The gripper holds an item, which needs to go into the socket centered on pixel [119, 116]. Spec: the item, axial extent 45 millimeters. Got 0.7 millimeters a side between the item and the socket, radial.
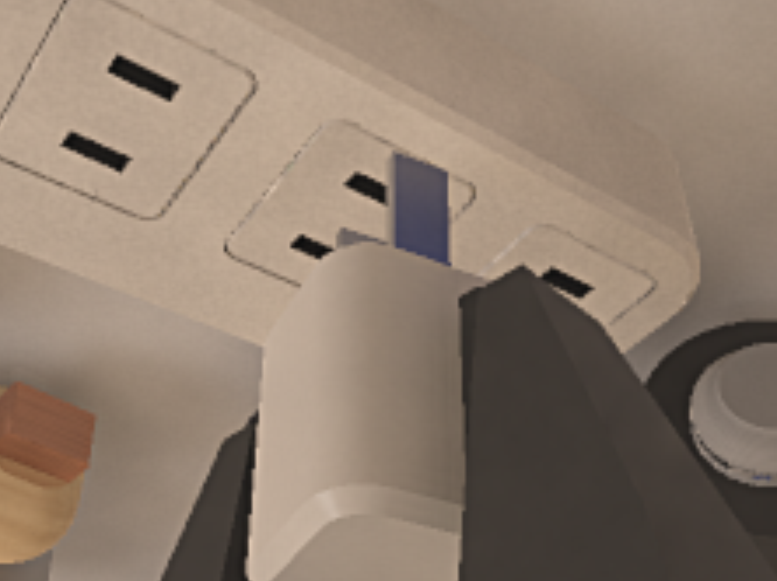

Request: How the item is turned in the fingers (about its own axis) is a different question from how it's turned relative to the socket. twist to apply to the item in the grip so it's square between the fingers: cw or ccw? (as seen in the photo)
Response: cw
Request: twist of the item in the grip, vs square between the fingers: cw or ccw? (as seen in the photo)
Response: ccw
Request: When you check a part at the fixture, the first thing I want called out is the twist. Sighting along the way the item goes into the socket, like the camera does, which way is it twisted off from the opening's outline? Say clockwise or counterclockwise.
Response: counterclockwise
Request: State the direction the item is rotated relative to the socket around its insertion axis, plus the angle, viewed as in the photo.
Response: counterclockwise, 8°
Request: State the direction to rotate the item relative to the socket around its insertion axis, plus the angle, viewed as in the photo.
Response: clockwise, 8°
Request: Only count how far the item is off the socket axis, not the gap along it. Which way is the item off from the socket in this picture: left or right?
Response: right
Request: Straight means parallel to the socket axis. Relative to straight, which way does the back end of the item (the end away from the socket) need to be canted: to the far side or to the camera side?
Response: Camera side
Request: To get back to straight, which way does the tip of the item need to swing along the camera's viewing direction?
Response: Away from the camera
